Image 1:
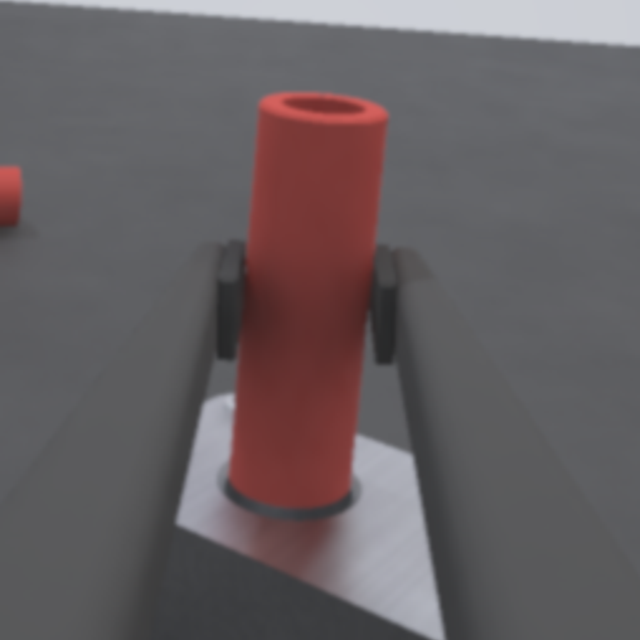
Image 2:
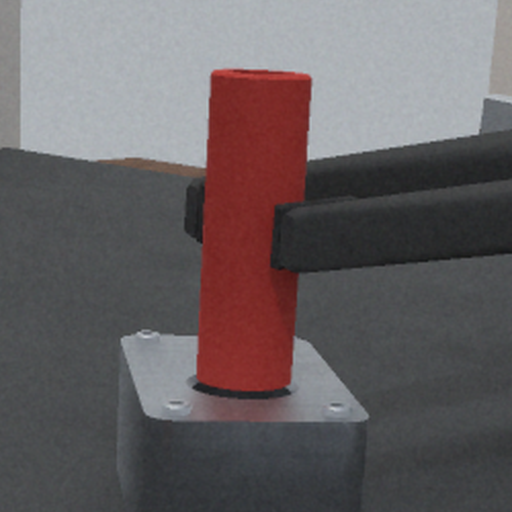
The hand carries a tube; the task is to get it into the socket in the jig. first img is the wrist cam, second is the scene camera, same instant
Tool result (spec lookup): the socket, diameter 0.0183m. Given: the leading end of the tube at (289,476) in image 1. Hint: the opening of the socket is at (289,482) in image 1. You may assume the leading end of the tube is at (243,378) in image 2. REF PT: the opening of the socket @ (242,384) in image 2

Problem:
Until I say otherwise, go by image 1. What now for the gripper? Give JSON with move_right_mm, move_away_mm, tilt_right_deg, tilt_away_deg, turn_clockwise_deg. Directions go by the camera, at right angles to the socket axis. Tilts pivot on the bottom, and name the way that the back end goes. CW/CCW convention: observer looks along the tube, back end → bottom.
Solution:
{"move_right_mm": 0.0, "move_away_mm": 0.2, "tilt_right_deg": 0, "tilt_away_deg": 0, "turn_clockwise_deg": 0}

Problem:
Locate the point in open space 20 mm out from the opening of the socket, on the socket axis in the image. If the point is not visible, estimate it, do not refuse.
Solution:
(301,348)

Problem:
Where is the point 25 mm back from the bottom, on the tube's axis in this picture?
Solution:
(305,307)

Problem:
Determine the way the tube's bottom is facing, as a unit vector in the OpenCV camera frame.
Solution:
[-0.09, 0.98, 0.17]

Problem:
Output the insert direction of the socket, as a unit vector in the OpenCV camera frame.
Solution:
[-0.09, 0.98, 0.17]

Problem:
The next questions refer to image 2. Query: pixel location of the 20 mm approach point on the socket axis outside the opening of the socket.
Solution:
(248,275)

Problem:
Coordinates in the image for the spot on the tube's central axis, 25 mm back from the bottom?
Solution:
(251,240)

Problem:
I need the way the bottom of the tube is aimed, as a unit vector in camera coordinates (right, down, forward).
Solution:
[-0.04, 0.94, 0.35]

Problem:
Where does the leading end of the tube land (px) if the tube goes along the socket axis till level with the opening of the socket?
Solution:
(243,384)

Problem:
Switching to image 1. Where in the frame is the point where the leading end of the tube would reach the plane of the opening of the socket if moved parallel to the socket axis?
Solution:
(289,483)
